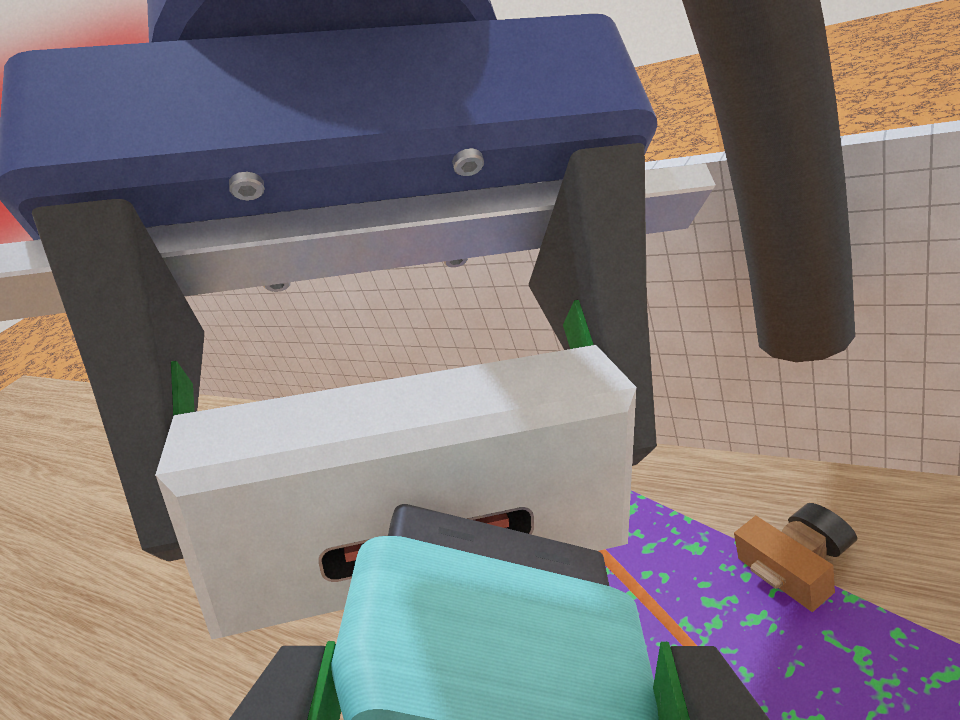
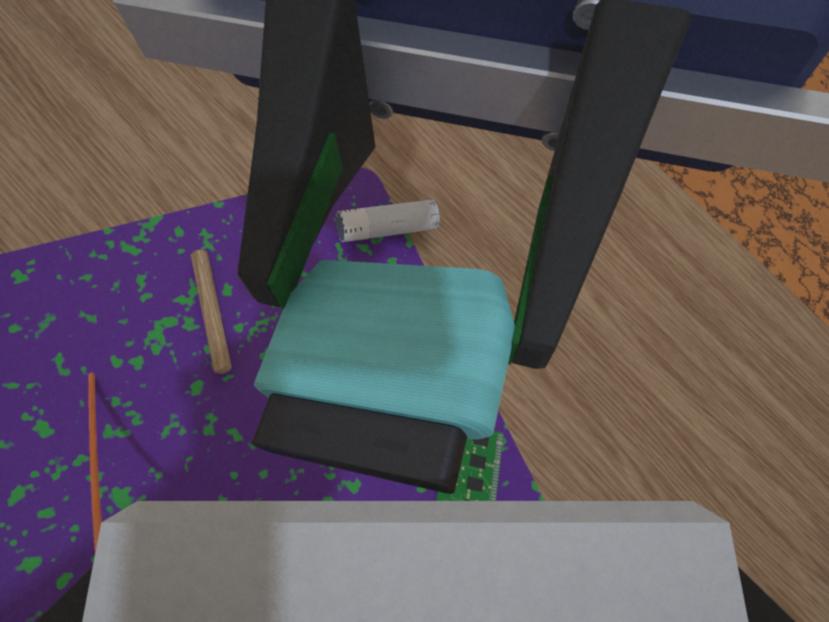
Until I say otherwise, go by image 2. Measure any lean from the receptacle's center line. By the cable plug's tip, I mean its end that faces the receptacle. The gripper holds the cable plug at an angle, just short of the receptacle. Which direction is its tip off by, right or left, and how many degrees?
Left, 15 degrees
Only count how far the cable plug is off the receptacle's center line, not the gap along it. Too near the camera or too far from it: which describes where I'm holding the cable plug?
Too near the camera.
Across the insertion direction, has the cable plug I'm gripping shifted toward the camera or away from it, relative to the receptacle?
It has shifted toward the camera.
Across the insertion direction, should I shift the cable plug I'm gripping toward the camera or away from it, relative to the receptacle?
I should shift it away from the camera.
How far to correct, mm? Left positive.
-8.5 mm
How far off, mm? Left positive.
8.5 mm
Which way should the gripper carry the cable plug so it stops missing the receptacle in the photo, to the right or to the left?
It should carry it to the right.
